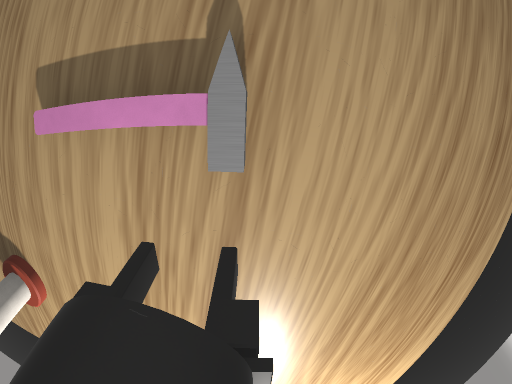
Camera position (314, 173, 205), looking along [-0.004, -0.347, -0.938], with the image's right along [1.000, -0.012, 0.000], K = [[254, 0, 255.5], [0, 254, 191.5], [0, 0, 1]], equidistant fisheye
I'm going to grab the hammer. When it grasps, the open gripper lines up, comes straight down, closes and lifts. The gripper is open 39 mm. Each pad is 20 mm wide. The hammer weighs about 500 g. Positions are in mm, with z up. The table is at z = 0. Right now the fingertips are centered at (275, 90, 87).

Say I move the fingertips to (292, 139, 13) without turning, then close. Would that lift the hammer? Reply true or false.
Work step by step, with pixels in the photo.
Open fingertips: (203, 146) and (253, 147)
Their height above the table: 13 mm
Way in: clear.
The fingers overlap it by 14 mm from their tips.
Width at the pads: 26 mm
Once gripped, the pads press on it head-on.
Weight: about 500 g
Center of mass: (214, 113), 28 mm horizontally from the middle of where it's gripped
The pads can hold that.
Answer: true
